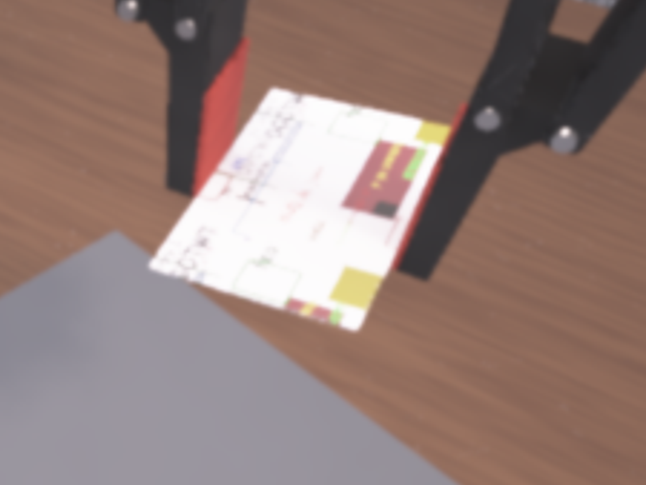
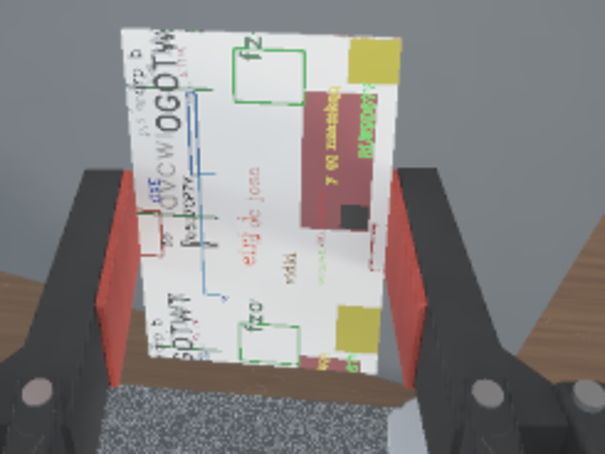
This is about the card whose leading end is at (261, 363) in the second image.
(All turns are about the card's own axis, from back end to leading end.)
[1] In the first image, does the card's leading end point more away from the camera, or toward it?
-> toward
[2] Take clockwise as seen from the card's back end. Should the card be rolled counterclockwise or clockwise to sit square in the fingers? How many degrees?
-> 6 deg counterclockwise
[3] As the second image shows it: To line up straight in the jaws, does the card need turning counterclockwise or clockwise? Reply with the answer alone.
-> counterclockwise
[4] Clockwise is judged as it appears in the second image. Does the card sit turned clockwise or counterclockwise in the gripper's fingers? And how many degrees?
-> 6 deg clockwise
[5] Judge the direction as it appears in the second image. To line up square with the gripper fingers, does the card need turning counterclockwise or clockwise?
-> counterclockwise
